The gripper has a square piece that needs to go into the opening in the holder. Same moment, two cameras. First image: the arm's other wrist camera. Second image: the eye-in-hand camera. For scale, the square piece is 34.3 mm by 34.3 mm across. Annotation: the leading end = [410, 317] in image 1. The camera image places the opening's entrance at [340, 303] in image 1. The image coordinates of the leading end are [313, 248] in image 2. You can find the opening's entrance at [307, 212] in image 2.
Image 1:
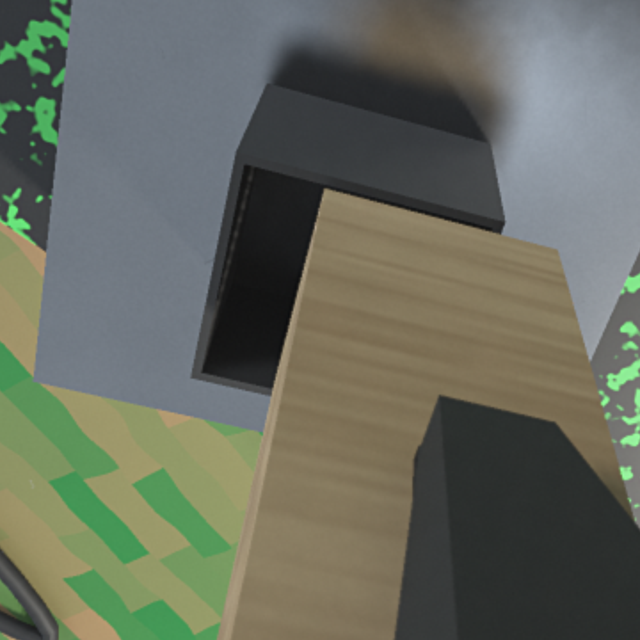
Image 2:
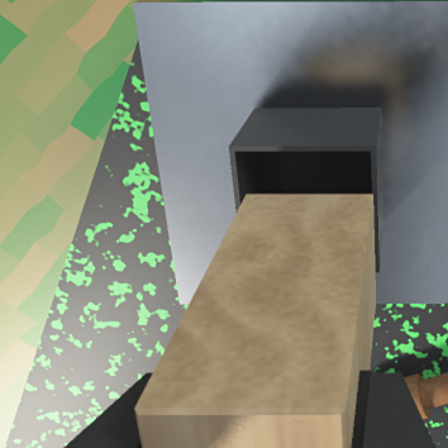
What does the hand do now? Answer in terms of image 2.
Shift the square piece 5 mm left and 10 mm towards the camera. Then push it straight in.
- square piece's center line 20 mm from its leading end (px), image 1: [409, 395]
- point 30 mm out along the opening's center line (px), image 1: [324, 424]
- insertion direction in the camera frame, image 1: [0.00, -0.50, 0.87]
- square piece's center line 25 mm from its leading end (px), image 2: [299, 300]
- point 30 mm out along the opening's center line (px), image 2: [288, 271]
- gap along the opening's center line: 2 mm
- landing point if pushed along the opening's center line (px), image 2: [314, 245]
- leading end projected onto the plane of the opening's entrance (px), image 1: [410, 311]

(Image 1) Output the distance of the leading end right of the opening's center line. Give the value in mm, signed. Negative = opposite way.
11

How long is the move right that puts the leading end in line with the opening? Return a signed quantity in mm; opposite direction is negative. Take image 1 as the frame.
-11
